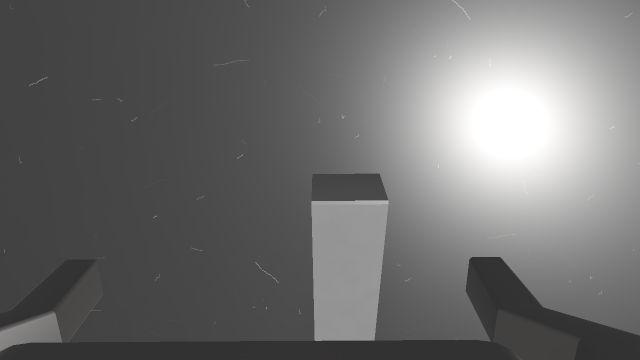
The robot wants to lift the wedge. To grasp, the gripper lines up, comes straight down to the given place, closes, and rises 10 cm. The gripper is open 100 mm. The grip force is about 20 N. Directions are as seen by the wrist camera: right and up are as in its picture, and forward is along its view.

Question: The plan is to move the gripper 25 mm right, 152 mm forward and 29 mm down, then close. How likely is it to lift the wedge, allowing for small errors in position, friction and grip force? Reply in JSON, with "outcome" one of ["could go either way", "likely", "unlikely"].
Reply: {"outcome": "likely"}

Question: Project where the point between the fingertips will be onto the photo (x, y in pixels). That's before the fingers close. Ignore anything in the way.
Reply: (346, 273)

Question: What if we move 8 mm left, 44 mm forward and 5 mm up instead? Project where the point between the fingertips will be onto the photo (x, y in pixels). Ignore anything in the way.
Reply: (271, 239)

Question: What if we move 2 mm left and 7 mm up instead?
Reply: (275, 249)
